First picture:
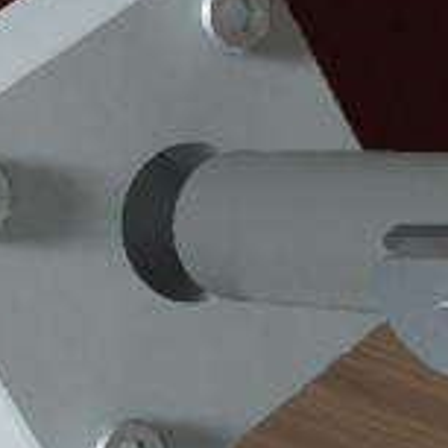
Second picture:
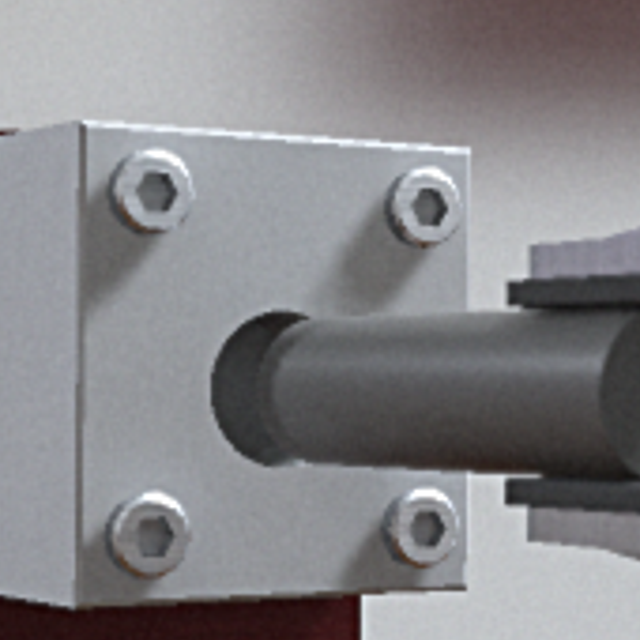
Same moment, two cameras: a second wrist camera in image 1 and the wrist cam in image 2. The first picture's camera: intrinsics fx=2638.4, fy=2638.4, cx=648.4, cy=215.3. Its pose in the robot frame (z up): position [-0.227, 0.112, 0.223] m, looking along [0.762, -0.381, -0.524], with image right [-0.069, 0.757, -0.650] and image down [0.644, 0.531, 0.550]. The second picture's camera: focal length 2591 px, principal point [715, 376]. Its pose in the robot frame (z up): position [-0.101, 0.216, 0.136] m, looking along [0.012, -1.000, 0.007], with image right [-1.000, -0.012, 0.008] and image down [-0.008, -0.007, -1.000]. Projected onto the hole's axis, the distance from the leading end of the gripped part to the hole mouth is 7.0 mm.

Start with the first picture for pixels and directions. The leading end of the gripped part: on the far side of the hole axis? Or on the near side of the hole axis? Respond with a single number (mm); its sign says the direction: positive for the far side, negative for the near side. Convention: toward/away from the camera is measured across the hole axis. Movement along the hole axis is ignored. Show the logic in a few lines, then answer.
The first picture: tip at [239, 225], hole at [193, 222]
The second picture: tip at [323, 390], hole at [282, 389]
Let g be the gap along the axis, d the offset away from the first picture's camera, and s the offset downward in the first picture
s ≈ 0.0 mm
In the first picture it looks 3.6 mm out along the axis: 0.51 g + 0.86 d = 3.6
In the second picture it looks 3.2 mm out along the axis: 0.46 g - 0.53 d - 0.71 s = 3.2
Solving: g = 7.0 mm, d = 0.0 mm
Answer: 0.0
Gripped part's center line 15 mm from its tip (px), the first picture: [345, 230]
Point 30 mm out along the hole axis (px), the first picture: [407, 237]
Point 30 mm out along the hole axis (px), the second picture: [473, 390]
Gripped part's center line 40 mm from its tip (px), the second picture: [609, 393]
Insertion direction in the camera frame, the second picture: [-0.60, 0.00, 0.80]
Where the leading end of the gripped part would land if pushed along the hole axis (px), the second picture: [282, 390]
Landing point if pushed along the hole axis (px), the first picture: [194, 222]
